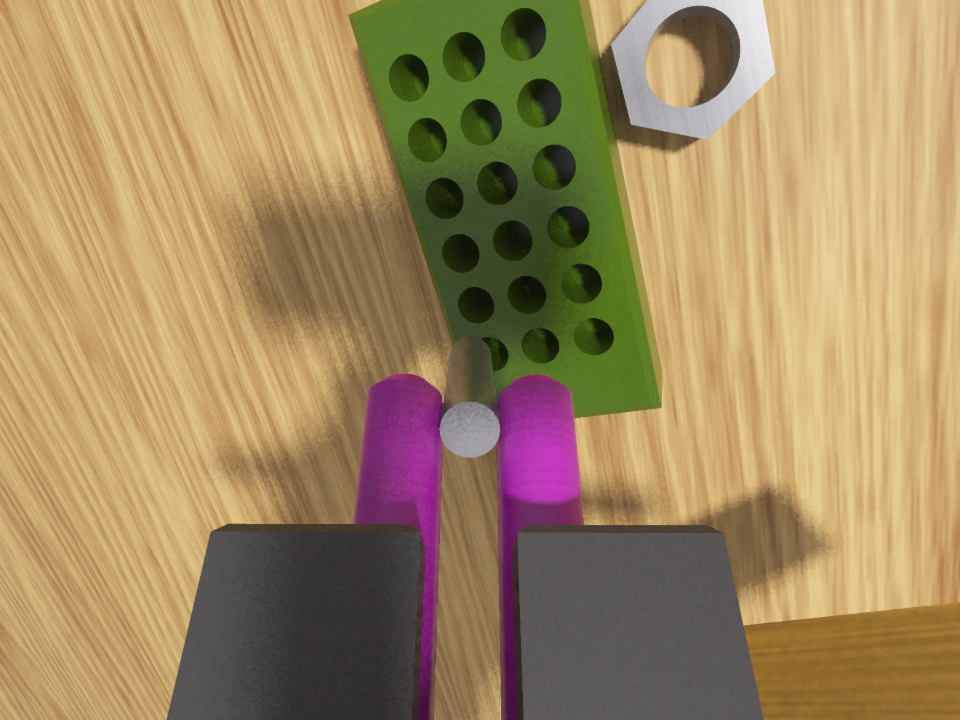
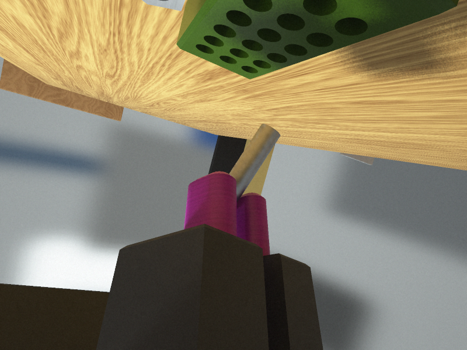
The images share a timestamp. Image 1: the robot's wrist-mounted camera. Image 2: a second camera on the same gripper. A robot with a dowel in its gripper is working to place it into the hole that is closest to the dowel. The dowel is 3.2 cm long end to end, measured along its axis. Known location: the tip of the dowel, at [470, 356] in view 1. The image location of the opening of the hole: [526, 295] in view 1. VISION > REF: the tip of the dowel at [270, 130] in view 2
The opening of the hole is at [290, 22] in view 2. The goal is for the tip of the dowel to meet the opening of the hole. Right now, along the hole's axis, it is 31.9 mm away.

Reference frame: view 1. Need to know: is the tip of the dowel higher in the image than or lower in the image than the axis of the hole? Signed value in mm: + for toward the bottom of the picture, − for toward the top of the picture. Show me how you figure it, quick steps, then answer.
Tip at [470, 356], hole at [526, 295]
Gap along the axis ≈ 31.9 mm
Pushed straight in, it lands at [514, 300]
Its miss has a component of 6.6 px toward the bottom of the picture
Scale that way ≈ 4.44 px/mm
Offset = 6.6 / 4.44 = 1.5 mm
Answer: 1.5
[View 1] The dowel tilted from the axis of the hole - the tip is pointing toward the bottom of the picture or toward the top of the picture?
down
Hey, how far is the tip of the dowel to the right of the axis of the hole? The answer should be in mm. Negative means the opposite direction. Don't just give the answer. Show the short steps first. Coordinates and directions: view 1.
Tip at [470, 356], hole at [526, 295]
Gap along the axis ≈ 31.9 mm
Pushed straight in, it lands at [514, 300]
Its miss has a component of 12.1 px left
Scale that way ≈ 4.54 px/mm
Offset = 12.1 / 4.54 = 2.7 mm
Answer: -2.7
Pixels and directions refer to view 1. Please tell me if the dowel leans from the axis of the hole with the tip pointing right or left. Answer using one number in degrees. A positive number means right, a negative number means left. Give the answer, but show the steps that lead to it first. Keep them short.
Tip at [470, 356]
30 mm back along its center line: [469, 423]
If it were straight, that would be at [397, 448]
The difference has a component of 69.4 px right
At about 7.83 px/mm, that's 69.4 / 7.83 = 8.9 mm
Its tail end leans asin(8.9 / 30) = 17° that way, so its tip points left
Answer: -17
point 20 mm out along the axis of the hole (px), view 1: [503, 326]
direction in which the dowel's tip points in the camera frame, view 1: [-0.01, -0.27, 0.96]
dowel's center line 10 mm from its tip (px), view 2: [253, 156]
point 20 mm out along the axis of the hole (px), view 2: [272, 89]
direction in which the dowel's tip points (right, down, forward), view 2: [0.55, -0.84, 0.02]
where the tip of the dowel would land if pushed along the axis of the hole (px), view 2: [299, 26]
